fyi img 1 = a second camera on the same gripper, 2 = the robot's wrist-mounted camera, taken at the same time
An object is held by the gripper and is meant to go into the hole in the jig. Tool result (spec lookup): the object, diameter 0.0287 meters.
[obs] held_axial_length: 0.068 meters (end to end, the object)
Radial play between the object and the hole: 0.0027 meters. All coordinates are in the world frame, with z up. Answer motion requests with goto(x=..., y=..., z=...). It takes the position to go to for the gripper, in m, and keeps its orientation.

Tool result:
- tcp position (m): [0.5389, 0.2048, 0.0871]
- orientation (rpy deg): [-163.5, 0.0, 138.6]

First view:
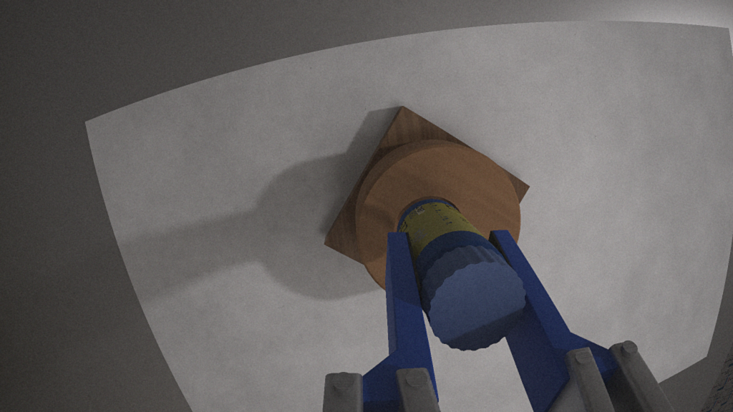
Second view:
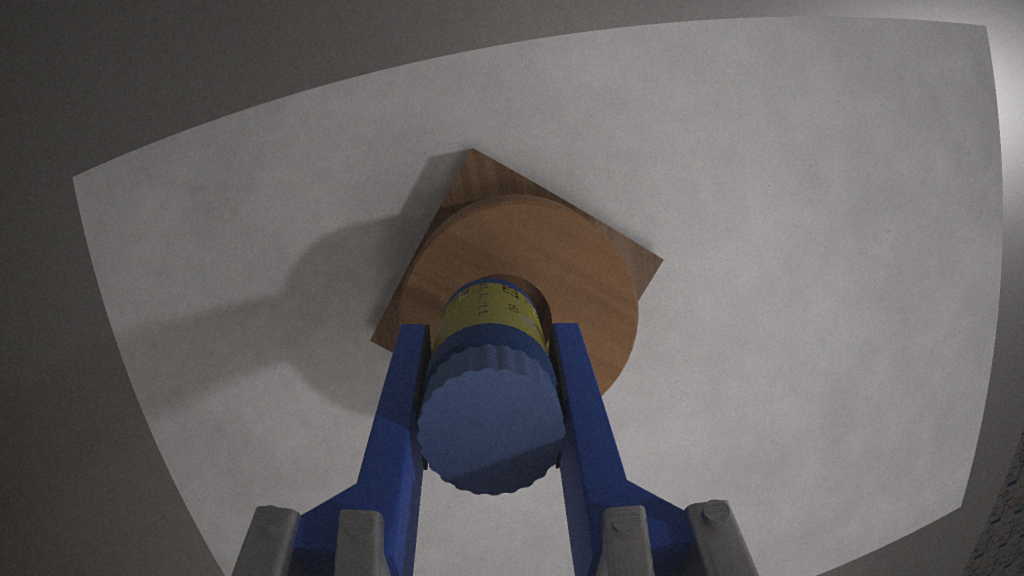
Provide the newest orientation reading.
[-163.5, 0.0, 138.6]
